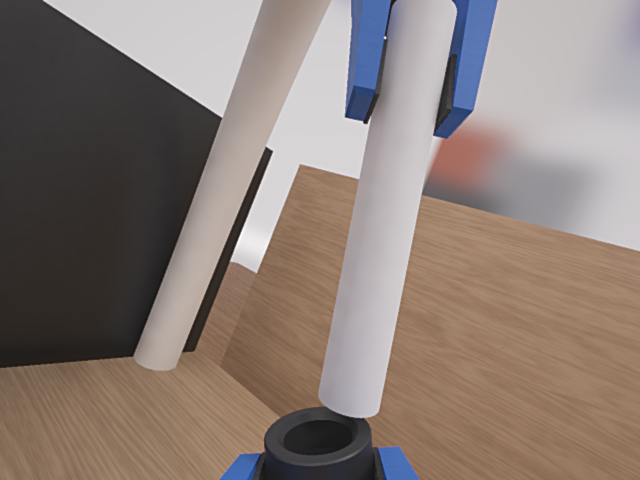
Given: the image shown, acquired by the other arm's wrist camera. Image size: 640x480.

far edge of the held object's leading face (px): [346, 386]
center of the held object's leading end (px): [348, 400]
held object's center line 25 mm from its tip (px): [362, 326]
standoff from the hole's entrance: 4.3 mm
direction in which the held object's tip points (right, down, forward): [-0.19, 0.98, 0.03]
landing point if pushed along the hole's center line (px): [349, 413]

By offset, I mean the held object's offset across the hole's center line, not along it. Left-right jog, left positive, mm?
10.4 mm

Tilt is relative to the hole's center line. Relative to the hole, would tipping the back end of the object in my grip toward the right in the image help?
No

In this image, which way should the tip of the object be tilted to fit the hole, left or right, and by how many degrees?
Right, 15 degrees
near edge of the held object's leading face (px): [350, 416]
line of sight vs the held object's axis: 65°

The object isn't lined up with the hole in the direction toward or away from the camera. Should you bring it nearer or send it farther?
Nearer

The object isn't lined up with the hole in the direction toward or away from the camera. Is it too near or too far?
Too far
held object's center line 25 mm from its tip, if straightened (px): [343, 324]

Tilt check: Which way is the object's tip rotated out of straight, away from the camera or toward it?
The tip is rotated 3° away from the camera.

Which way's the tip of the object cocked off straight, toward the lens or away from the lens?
Away
